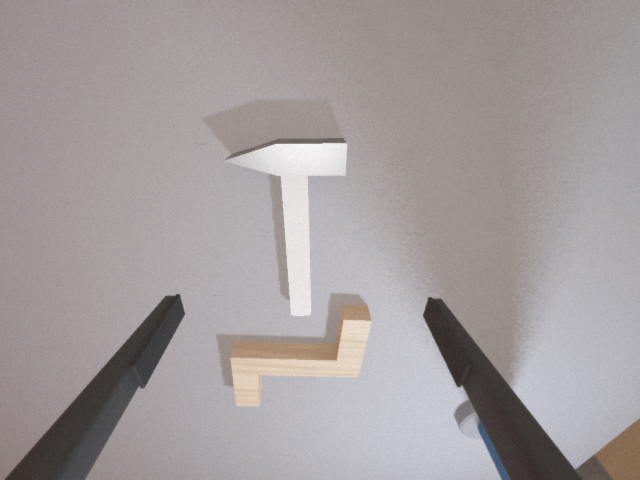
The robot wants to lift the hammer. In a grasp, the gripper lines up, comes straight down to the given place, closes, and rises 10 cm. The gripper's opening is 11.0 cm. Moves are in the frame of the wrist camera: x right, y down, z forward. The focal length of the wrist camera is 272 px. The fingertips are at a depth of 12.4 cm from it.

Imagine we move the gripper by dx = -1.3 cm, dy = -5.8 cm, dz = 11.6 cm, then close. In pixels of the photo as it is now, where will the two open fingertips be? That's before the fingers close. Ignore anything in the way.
(234, 206) and (359, 209)

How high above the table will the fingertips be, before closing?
0.4 cm

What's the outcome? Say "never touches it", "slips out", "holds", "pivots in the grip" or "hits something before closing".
holds
